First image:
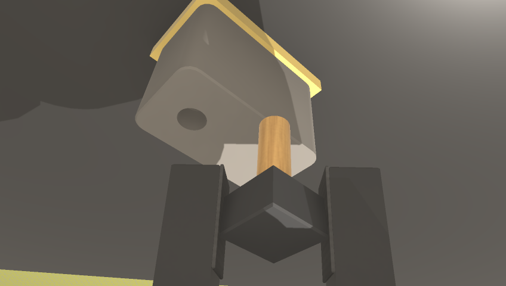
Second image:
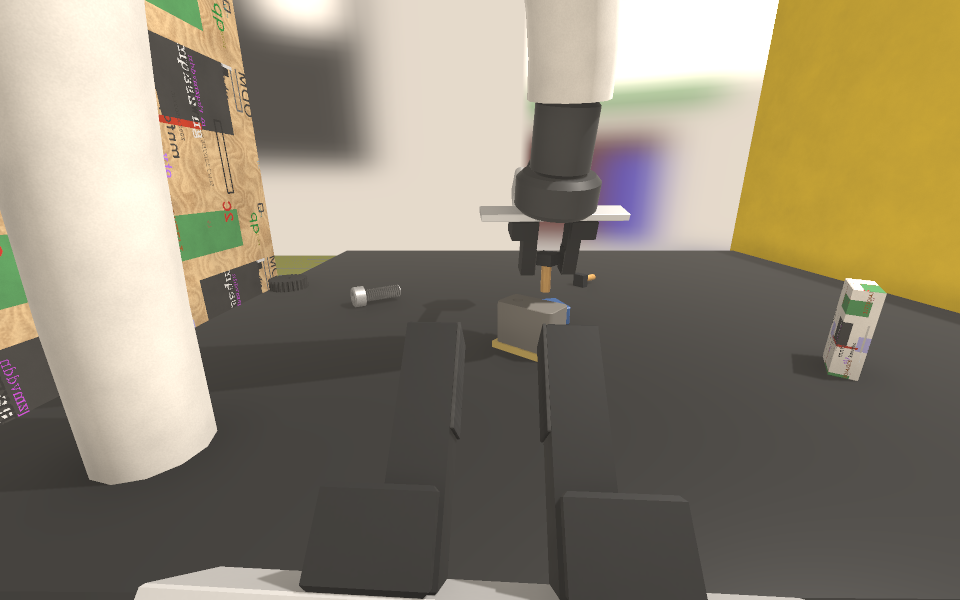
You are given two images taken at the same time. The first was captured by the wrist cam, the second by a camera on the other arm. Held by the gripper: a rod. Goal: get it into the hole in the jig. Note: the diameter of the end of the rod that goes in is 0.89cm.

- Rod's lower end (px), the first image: (274, 127)
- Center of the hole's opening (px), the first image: (191, 119)
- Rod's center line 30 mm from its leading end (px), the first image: (273, 215)
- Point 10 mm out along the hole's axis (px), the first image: (186, 142)
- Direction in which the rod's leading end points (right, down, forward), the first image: [0.05, -0.72, 0.70]
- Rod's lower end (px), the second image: (545, 291)
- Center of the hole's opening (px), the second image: (517, 300)
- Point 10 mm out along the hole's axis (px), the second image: (518, 289)
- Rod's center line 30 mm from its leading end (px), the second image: (546, 258)
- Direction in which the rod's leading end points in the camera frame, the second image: [0.00, 0.95, 0.30]
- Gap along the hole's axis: 6.7 mm
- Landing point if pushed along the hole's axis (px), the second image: (544, 298)
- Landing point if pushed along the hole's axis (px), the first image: (274, 112)

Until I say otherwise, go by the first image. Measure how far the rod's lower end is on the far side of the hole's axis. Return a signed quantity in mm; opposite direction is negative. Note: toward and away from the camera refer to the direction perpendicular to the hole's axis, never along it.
-7.6

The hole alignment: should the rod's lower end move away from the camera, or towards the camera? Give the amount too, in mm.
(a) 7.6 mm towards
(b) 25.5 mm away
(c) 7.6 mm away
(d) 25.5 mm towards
c

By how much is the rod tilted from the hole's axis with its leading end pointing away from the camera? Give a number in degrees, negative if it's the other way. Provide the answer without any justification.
0

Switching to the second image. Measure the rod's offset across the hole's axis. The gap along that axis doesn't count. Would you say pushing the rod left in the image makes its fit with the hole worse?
No

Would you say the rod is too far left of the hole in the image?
No
